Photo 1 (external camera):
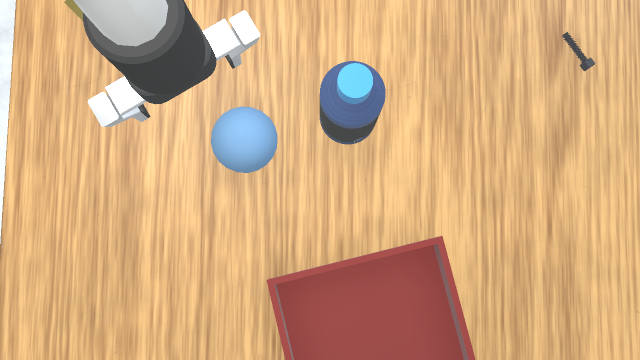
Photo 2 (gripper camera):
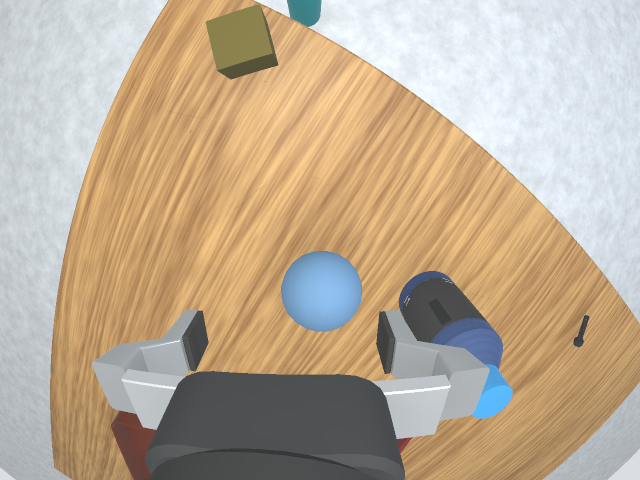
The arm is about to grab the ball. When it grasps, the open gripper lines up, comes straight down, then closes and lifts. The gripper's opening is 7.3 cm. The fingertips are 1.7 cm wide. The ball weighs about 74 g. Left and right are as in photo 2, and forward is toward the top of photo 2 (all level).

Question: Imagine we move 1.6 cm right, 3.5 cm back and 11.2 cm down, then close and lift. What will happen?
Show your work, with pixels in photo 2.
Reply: Open fingertips: (275, 286) and (369, 286)
Their height above the table: 2.9 cm
Way in: clear.
The fingers overlap it by 3.3 cm from their tips.
Width at the pads: 6.1 cm
Once gripped, the pads press on it head-on.
Weight: about 74 g
Center of mass: (321, 291), 0.3 cm horizontally from the middle of where it's gripped
The pads can hold that.
Answer: It's held firmly, and lifts cleanly.
